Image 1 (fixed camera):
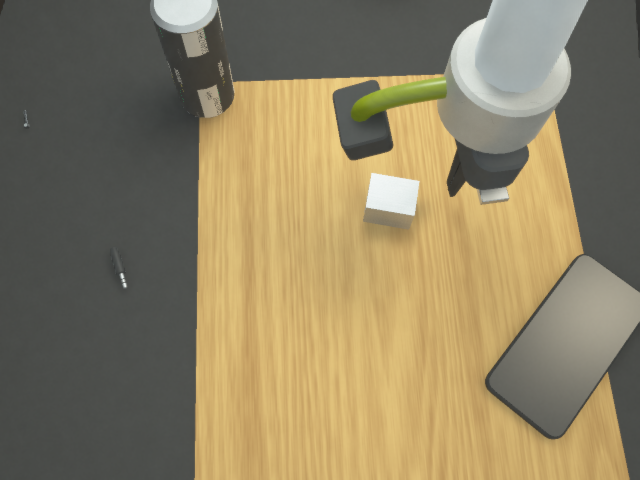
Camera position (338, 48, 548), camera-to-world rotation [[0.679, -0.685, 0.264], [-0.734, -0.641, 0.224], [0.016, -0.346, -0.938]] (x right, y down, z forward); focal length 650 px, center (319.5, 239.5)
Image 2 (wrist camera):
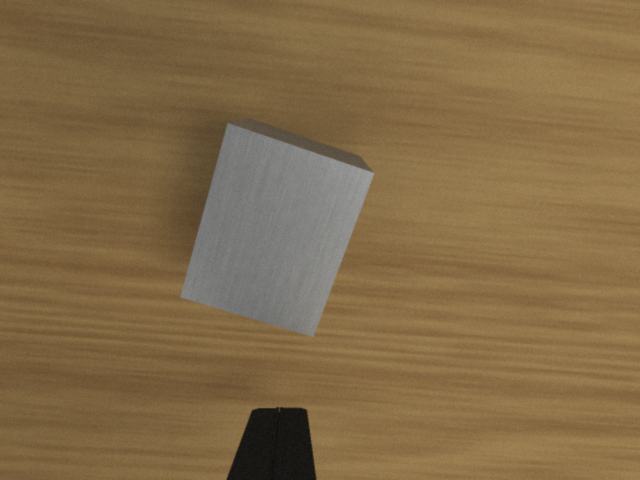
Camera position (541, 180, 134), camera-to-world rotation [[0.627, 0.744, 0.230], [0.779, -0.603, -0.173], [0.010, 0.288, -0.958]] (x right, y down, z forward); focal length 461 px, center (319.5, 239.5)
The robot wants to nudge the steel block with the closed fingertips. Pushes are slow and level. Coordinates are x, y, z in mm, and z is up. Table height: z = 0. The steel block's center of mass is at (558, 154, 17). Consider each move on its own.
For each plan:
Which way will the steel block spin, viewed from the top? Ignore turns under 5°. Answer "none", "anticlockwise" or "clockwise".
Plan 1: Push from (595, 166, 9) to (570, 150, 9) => clockwise
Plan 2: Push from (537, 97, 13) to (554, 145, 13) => anticlockwise
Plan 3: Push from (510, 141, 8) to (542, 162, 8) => clockwise
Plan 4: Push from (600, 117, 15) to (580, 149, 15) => anticlockwise
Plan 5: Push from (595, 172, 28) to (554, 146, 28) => clockwise
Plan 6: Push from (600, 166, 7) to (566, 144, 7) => clockwise
